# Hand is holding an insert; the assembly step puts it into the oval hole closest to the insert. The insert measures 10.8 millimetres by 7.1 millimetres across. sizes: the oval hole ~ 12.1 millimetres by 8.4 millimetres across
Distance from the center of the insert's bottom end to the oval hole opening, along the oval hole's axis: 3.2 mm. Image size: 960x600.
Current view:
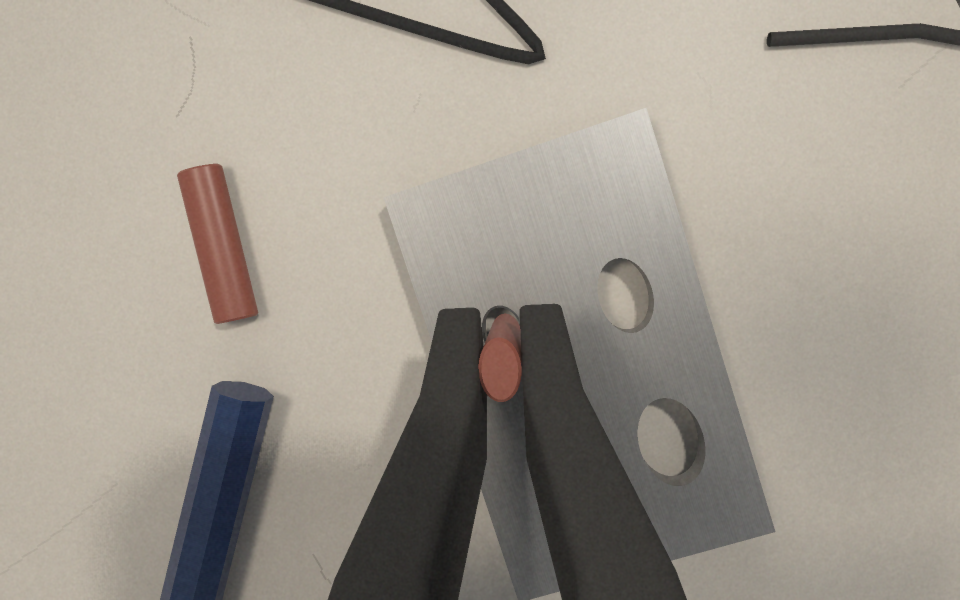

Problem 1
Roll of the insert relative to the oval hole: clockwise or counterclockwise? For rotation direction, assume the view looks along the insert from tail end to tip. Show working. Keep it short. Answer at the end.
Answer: Across its tip, its midline runs from (492, 338) to (519, 337)
Matched to the oval hole, that would run from (493, 341) to (519, 333)
So it's rolled about 15° clockwise
=> clockwise

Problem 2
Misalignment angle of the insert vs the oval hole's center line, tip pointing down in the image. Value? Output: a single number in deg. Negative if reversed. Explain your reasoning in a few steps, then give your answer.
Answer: Tip at (506, 337)
30 mm back along its center line: (501, 363)
If it were straight, that would be at (501, 363)
The difference has a component of 0.0 px down in the image
At about 5.68 px/mm, that's 0.0 / 5.68 = 0.0 mm
Its tail end leans asin(0.0 / 30) = 0° that way
=> 0
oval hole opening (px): (503, 334)
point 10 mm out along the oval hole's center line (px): (502, 340)
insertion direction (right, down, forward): [0.07, -0.09, 0.99]
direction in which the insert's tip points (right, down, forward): [0.07, -0.09, 0.99]
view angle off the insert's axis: 9 deg
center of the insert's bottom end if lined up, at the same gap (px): (503, 336)
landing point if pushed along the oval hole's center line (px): (506, 335)
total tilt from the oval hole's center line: 0 deg
